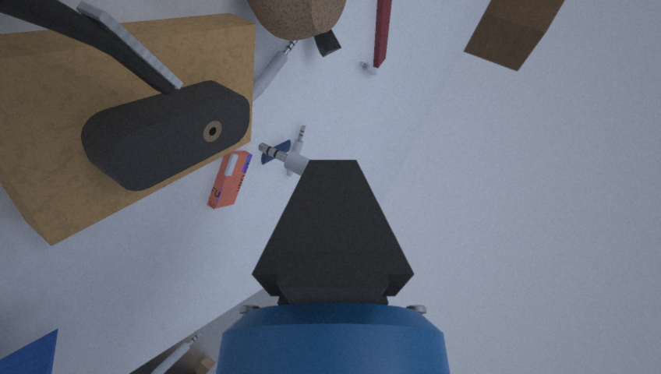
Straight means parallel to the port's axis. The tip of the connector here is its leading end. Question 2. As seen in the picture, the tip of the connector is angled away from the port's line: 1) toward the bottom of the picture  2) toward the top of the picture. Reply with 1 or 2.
1
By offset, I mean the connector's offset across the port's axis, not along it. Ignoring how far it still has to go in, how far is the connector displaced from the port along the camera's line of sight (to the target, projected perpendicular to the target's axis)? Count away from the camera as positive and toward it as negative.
+3.9 mm
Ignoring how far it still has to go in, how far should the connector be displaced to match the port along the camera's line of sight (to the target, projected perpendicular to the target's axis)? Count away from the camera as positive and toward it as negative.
-3.9 mm
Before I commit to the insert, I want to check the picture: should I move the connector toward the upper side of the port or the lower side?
Move it toward the lower side in the picture.
